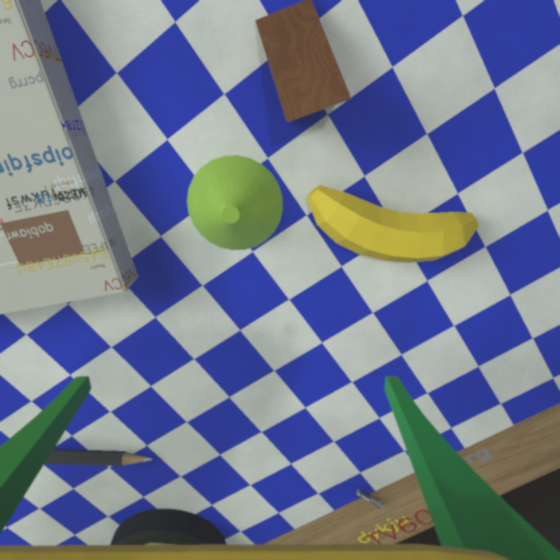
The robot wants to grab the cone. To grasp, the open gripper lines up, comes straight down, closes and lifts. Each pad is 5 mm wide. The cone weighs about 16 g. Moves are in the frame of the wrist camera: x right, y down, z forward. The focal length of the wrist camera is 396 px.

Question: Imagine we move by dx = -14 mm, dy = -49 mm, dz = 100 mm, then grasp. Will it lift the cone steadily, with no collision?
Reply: No

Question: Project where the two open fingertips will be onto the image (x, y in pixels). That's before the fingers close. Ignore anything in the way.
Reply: (156, 237) and (306, 237)

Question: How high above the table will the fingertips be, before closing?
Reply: 12 mm

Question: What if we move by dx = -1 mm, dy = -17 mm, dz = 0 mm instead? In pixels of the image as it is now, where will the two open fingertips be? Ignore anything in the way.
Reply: (87, 315) and (382, 315)
